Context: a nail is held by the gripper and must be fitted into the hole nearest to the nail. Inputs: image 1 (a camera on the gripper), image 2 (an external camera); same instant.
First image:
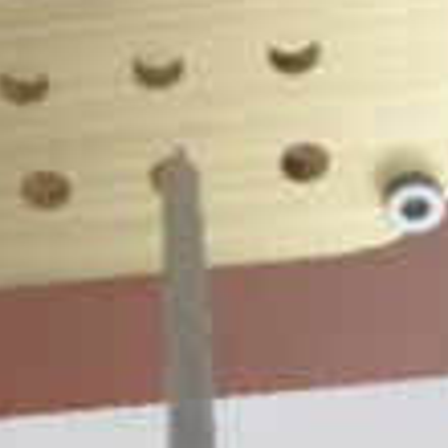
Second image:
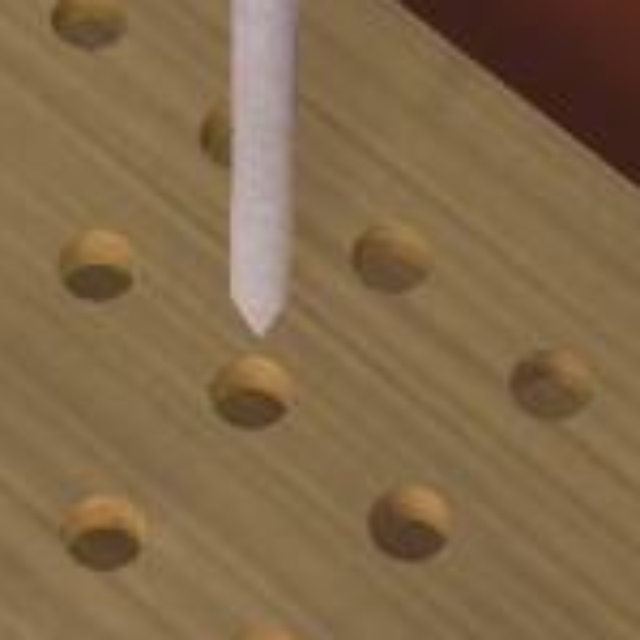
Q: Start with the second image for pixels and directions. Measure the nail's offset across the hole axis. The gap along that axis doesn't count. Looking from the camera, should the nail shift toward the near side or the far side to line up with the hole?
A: Far side
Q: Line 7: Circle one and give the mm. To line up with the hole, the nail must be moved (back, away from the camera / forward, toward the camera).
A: Back, away from the camera, 1.8 mm
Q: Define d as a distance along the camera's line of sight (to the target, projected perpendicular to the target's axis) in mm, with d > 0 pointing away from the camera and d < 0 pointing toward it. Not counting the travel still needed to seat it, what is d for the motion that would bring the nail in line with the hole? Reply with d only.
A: 1.8
